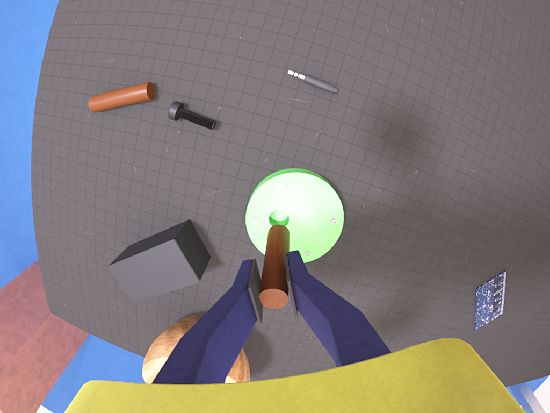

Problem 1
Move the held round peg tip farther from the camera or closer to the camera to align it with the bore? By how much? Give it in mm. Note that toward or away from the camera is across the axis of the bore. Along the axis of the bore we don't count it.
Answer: Closer, 0.7 mm

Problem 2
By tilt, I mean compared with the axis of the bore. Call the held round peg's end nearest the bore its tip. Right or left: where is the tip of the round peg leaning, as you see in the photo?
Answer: right

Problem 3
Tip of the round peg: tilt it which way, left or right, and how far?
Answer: 2° to the left

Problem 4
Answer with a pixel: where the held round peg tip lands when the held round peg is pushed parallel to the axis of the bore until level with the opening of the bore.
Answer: [279, 220]

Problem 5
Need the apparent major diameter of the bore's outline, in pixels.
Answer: 21 px

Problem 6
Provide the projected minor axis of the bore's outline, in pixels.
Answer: 19 px

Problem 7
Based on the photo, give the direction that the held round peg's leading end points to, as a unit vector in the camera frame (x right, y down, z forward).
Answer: [0.06, -0.48, 0.88]

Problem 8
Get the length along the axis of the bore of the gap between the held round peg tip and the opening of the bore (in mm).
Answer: 26.0 mm

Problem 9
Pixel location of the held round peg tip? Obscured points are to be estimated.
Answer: [278, 233]

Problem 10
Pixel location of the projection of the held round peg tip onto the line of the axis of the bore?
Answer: [278, 232]

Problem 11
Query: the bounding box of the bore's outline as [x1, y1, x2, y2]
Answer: [268, 209, 289, 228]

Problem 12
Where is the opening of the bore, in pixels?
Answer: [278, 219]

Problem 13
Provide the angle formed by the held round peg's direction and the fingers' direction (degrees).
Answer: 16°

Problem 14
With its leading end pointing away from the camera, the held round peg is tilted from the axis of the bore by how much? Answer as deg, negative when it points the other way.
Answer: -10

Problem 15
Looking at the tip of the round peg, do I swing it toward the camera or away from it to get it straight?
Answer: Away

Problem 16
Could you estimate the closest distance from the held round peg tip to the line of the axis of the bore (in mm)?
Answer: 0.8 mm
